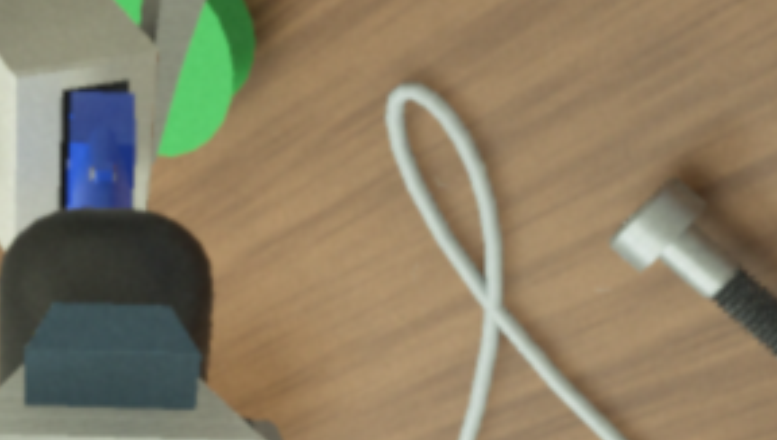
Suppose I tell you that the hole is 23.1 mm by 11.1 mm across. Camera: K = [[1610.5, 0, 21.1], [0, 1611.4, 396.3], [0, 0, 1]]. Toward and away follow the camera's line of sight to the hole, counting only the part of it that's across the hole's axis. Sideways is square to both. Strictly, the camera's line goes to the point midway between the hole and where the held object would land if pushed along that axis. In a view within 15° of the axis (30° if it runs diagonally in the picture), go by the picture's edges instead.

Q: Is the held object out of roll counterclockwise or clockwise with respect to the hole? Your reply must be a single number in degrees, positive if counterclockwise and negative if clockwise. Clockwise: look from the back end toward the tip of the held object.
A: 0
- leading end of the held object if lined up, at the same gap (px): [105, 167]

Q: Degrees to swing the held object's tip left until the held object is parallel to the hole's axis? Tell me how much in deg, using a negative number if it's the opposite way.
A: +17

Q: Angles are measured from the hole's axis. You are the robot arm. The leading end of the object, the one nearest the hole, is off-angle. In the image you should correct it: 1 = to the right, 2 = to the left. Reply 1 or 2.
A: 2
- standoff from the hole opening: 5.2 mm
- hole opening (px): [93, 151]
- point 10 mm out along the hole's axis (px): [116, 183]
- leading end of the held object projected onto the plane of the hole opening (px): [88, 137]
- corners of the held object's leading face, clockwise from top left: [73, 91], [132, 93], [126, 211], [69, 210]

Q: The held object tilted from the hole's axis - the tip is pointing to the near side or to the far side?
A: far side

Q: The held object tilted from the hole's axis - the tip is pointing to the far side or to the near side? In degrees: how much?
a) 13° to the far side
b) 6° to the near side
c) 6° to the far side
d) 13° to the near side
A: a
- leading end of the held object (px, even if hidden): [100, 153]
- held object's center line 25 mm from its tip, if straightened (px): [164, 238]
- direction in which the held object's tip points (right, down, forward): [0.04, -0.60, 0.80]

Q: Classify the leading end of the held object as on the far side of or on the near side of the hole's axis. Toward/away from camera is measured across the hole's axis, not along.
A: near side

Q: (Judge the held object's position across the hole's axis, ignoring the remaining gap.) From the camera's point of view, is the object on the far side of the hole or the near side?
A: The near side
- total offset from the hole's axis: 2.8 mm
